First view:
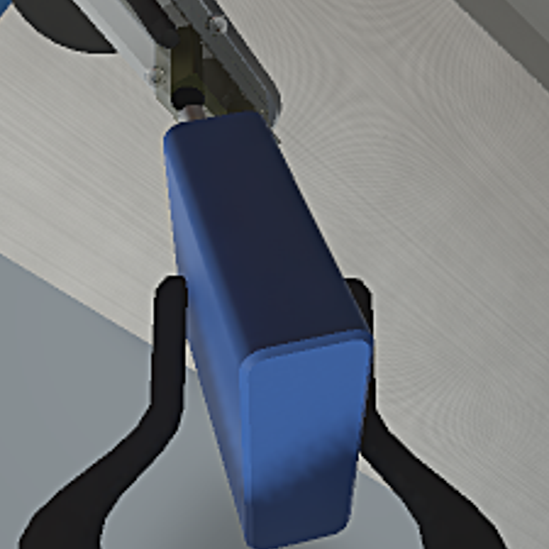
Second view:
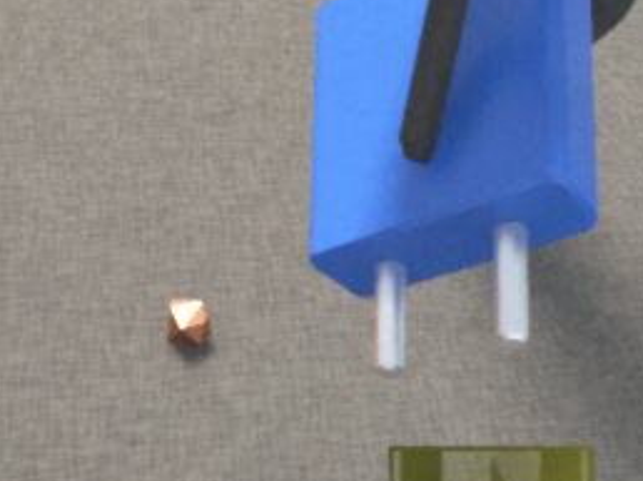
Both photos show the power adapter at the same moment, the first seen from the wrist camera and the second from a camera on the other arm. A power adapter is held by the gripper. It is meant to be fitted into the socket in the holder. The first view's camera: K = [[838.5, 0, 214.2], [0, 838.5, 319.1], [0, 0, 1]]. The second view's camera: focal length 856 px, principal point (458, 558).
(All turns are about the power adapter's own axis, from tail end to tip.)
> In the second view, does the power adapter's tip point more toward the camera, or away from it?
Toward
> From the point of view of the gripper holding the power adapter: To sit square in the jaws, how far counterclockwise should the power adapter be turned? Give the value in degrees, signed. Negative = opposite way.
-3
